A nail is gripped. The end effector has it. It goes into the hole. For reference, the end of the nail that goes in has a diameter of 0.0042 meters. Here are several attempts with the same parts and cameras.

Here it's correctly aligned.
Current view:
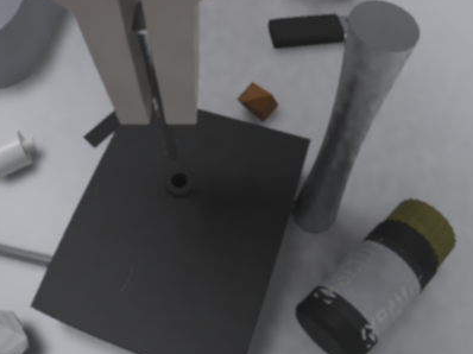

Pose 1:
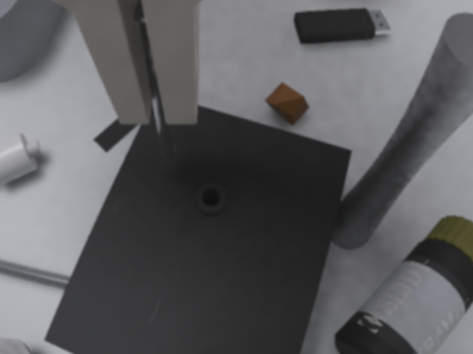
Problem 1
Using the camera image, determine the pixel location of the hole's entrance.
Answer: (210, 197)
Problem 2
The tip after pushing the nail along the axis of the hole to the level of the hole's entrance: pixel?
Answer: (171, 172)
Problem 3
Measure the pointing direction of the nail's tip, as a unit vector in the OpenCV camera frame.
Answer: [-0.02, 0.62, 0.78]

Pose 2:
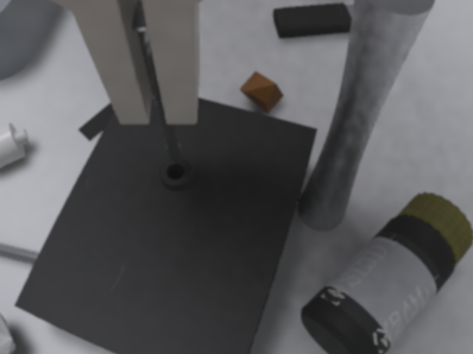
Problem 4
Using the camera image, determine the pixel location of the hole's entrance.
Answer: (175, 171)
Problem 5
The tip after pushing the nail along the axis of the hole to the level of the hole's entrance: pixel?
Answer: (177, 167)
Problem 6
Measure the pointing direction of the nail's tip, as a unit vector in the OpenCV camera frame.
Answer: [0.02, 0.55, 0.83]

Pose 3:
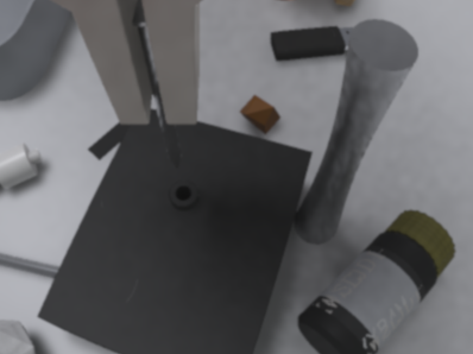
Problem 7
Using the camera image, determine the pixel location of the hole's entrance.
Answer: (183, 193)
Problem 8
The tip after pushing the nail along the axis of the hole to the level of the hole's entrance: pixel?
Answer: (183, 193)
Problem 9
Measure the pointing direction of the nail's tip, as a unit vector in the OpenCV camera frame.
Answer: [0.02, 0.59, 0.81]

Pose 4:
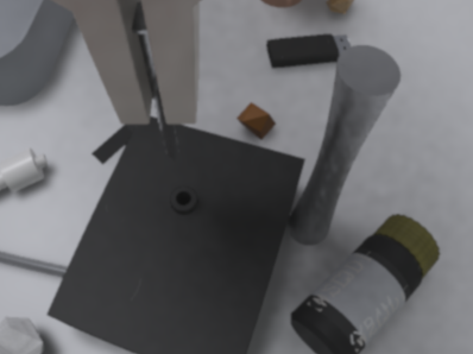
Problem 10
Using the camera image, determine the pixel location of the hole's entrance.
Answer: (183, 198)
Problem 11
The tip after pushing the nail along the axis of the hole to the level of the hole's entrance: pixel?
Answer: (183, 198)
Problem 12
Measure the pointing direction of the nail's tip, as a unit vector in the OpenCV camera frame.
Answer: [0.00, 0.53, 0.85]

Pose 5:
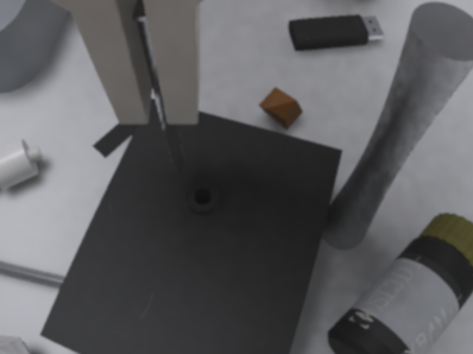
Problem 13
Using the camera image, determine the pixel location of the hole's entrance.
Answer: (202, 196)
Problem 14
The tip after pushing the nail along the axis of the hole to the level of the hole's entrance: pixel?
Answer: (182, 178)
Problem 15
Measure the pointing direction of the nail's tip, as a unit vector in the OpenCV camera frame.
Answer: [0.05, 0.63, 0.78]
